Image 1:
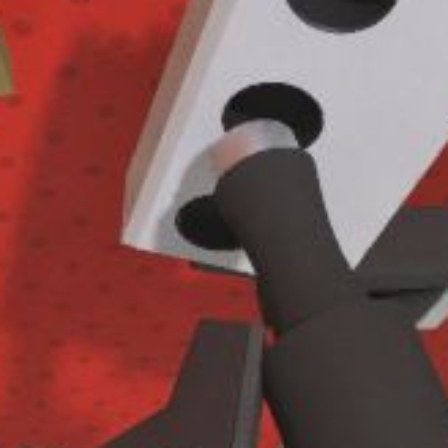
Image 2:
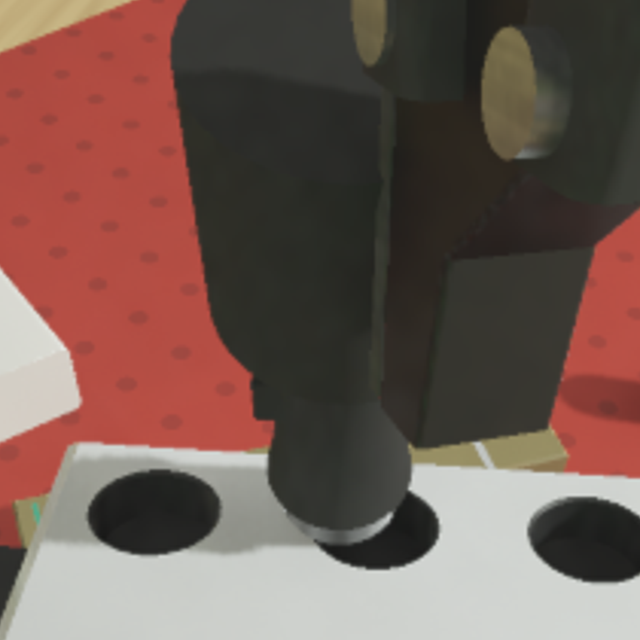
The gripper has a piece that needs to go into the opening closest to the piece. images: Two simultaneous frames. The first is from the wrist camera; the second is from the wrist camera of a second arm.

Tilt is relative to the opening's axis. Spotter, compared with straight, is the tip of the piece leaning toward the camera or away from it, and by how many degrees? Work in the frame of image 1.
Toward the camera, 6°
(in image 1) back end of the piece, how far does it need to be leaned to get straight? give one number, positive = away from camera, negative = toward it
-6°
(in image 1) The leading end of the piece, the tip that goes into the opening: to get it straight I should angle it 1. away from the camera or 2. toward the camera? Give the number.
1
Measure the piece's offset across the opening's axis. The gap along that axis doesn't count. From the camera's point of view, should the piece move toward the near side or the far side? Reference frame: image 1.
Toward the near side.
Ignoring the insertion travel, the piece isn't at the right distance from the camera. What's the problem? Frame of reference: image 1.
It's too far from the camera.
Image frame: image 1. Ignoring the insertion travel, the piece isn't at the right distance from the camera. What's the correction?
Bring it closer to the camera.
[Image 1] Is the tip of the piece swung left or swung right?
It's swung left.
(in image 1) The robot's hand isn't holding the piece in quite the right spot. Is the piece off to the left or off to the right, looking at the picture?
It's off to the left.
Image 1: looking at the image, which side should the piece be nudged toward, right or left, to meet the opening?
right
